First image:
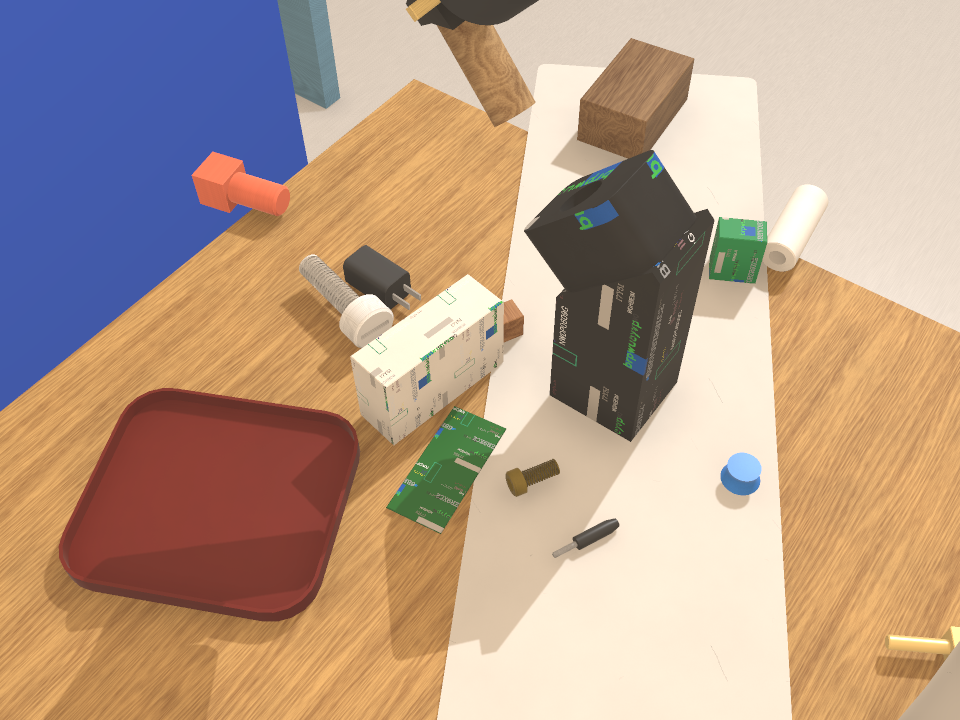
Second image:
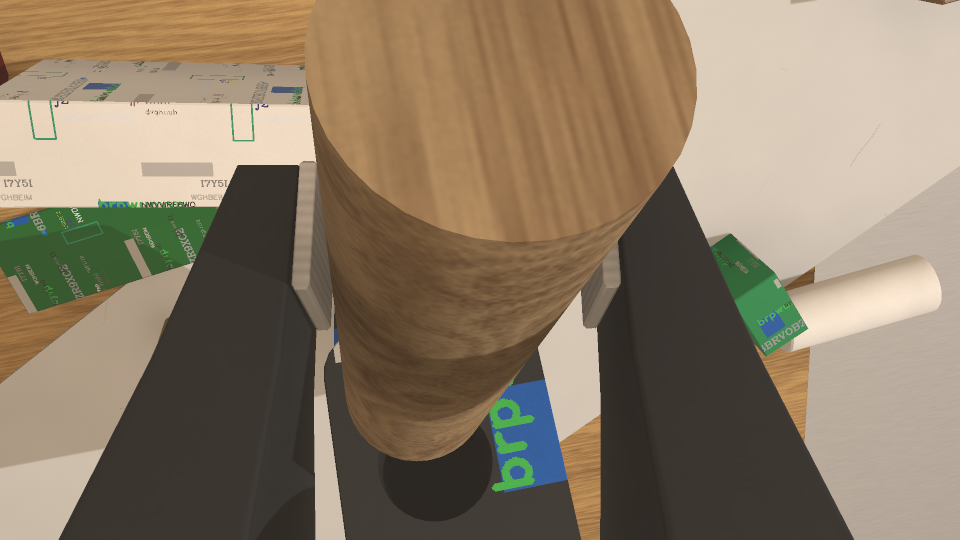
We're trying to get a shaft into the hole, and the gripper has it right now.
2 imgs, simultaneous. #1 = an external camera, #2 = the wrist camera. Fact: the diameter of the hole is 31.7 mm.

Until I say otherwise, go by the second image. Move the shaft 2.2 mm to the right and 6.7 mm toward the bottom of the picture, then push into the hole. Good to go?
No. Swing the shaft's tail end 6 degrees to the left, pivoting on its tip. Then make that move, and slide it straight in.
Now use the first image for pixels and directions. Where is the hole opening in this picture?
(580, 196)
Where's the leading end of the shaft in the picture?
(514, 114)
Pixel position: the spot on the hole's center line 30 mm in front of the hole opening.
(554, 156)
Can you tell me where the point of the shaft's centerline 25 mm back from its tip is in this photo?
(494, 77)
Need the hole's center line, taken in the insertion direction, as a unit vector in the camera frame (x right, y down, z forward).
[0.58, 0.76, 0.29]
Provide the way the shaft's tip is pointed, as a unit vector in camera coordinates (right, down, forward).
[0.50, 0.82, 0.26]
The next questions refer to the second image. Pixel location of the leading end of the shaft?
(417, 389)
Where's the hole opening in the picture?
(435, 461)
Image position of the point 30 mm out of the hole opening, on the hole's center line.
(432, 445)
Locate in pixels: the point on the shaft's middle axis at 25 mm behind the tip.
(424, 360)
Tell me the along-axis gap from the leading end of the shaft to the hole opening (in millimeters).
64.4
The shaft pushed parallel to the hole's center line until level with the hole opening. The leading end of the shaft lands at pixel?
(428, 437)
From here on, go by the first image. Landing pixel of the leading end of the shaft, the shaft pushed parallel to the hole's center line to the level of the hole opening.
(573, 199)
